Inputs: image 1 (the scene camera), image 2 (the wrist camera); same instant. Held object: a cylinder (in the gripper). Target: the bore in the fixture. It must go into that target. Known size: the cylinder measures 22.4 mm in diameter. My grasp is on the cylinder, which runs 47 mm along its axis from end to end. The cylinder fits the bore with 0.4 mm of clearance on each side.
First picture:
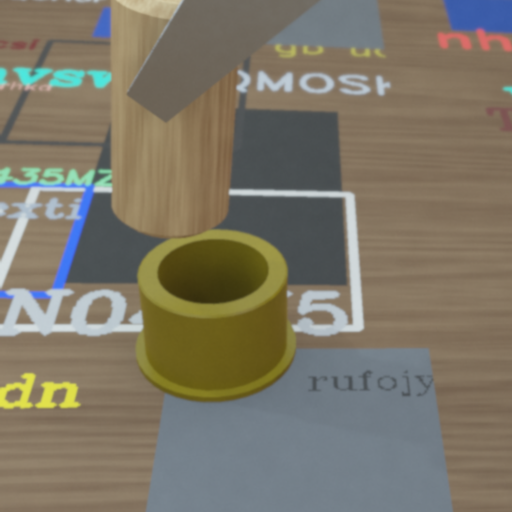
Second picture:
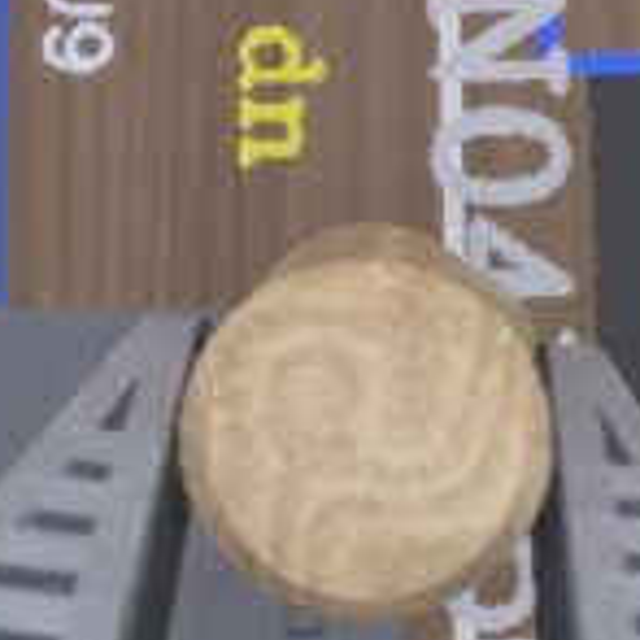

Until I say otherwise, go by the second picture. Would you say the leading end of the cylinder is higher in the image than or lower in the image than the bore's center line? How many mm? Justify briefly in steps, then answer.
Leading end at (372, 342), bore at (396, 409)
Gap along the axis ≈ 15.5 mm
Pushed straight in, it lands at (377, 335)
Its miss has a component of 74.0 px toward the top of the picture
Scale that way ≈ 9.69 px/mm
Offset = 74.0 / 9.69 = 7.6 mm
=> 7.6 mm higher
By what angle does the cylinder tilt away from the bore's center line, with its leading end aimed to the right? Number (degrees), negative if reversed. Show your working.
Leading end at (372, 342)
30 mm back along its center line: (368, 400)
If it were straight, that would be at (358, 364)
The difference has a component of 10.1 px to the right
At about 14.24 px/mm, that's 10.1 / 14.24 = 0.7 mm
Its rear end leans asin(0.7 / 30) = 1° that way, so its leading end points to the left
=> -1
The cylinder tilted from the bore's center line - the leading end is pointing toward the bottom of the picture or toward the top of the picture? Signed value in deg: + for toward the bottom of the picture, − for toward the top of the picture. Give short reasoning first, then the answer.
Leading end at (372, 342)
30 mm back along its center line: (368, 400)
If it were straight, that would be at (358, 364)
The difference has a component of 36.7 px toward the bottom of the picture
At about 14.03 px/mm, that's 36.7 / 14.03 = 2.6 mm
Its rear end leans asin(2.6 / 30) = 5° that way, so its leading end points toward the top of the picture
=> -5
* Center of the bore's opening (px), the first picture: (213, 270)
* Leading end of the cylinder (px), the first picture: (170, 212)
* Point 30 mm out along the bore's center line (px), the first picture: (207, 146)
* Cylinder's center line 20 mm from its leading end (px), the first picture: (173, 123)
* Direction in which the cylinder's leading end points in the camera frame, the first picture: [-0.18, 0.81, 0.55]
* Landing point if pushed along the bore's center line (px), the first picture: (175, 274)
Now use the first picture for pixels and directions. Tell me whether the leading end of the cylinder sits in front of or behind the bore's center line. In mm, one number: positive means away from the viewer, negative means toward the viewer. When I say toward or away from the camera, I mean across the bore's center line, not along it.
-0.8
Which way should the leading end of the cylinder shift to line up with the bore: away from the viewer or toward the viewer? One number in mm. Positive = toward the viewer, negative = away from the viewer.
-0.8
